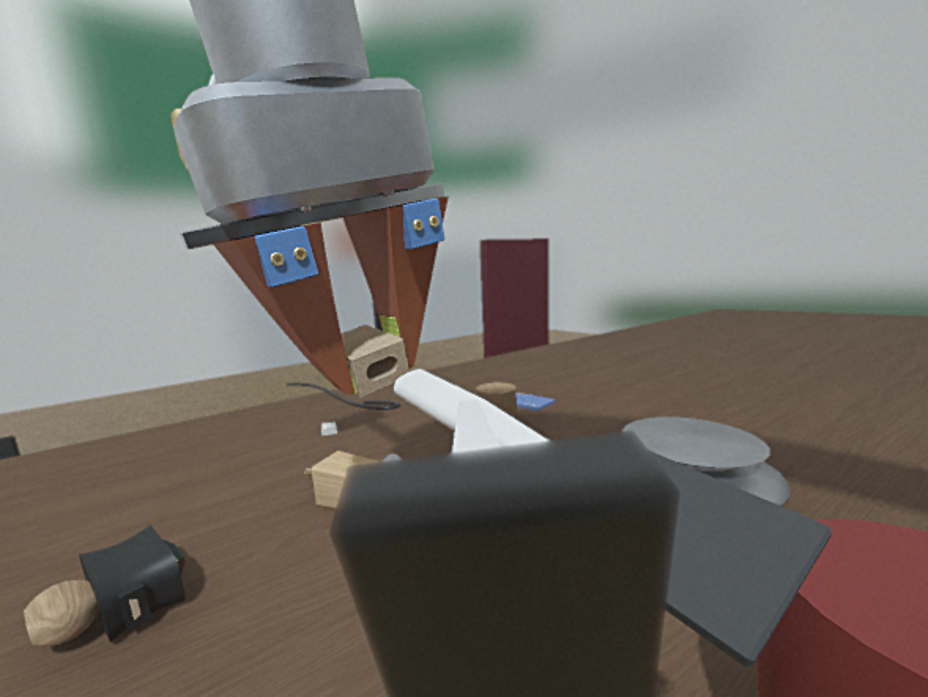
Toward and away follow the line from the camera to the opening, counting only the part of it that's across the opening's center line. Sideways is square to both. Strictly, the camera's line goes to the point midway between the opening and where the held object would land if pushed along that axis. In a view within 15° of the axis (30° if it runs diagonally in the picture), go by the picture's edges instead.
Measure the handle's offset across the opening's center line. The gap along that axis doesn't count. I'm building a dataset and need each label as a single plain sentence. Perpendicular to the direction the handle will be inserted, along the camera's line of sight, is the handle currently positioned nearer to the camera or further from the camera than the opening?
It is positioned nearer to the camera.

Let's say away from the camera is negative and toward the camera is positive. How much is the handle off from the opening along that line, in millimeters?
+6 mm

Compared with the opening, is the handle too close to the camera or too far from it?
Too close

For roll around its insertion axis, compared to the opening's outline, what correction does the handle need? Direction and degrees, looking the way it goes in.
Clockwise 7.1°

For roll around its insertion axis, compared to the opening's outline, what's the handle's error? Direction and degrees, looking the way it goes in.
Counterclockwise 7.1°

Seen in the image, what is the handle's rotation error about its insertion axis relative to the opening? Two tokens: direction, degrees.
anticlockwise 7.1

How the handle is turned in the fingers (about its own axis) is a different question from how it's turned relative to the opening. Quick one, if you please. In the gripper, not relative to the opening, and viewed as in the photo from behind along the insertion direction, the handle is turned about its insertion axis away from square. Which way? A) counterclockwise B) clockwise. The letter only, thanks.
A

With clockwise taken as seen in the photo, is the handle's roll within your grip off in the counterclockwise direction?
Yes

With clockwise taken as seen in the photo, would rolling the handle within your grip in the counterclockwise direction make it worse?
Yes
